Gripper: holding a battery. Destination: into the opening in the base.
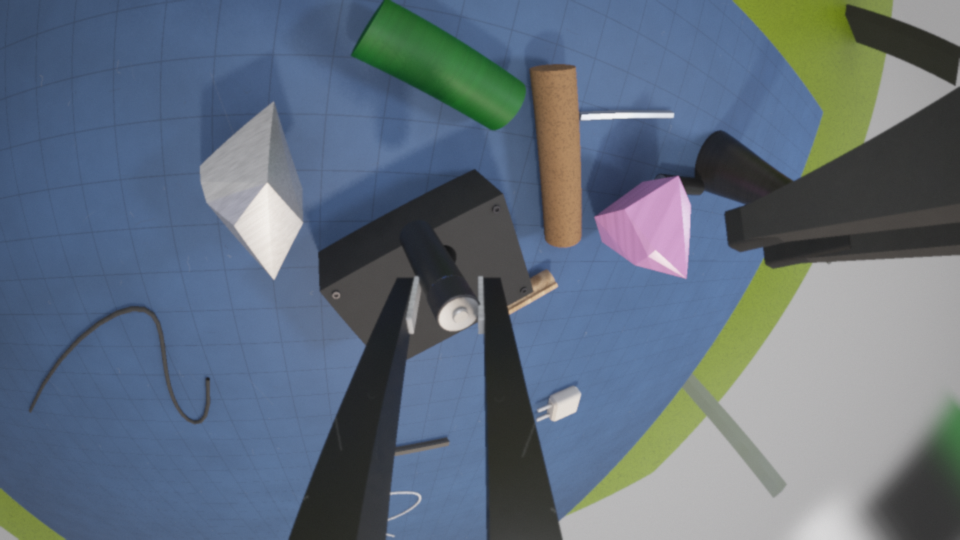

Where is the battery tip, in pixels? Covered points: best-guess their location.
(416, 235)
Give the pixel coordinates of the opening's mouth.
(440, 259)
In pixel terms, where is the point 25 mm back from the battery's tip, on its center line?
(434, 269)
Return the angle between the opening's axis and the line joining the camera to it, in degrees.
36.5°
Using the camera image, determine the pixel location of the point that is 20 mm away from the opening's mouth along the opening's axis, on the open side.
(454, 284)
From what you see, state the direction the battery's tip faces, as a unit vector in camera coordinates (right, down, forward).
[-0.38, -0.56, 0.73]
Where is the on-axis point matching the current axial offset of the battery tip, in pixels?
(446, 270)
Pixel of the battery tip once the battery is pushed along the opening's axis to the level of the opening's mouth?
(411, 225)
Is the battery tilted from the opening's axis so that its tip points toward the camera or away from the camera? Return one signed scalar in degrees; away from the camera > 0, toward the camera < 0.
-0.9
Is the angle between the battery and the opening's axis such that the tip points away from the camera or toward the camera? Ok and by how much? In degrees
Toward, 0.9°
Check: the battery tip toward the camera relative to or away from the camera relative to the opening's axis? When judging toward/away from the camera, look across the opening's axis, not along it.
Toward
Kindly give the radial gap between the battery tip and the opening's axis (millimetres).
23 mm
